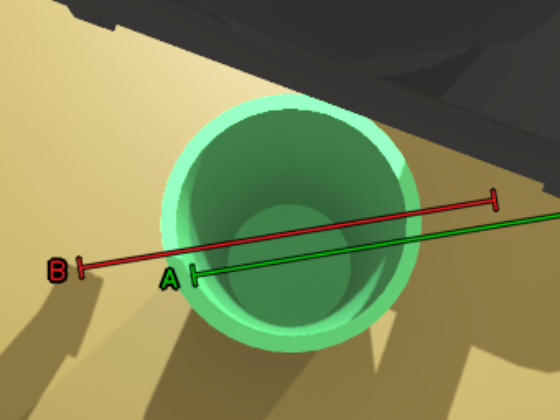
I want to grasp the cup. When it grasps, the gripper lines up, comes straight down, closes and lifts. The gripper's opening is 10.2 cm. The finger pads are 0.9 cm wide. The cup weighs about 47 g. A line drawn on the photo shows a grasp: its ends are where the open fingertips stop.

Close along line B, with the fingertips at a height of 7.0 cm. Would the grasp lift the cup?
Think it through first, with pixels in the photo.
Open fingertips: (80, 267) and (494, 200)
Way in: clear.
The fingers overlap it by 1.9 cm from their tips.
Width at the pads: 5.9 cm
Once gripped, the pads press on it head-on.
Weight: about 47 g
Center of mass: (290, 247), 0.2 cm horizontally from the middle of where it's gripped
The pads can hold that.
Answer: Yes
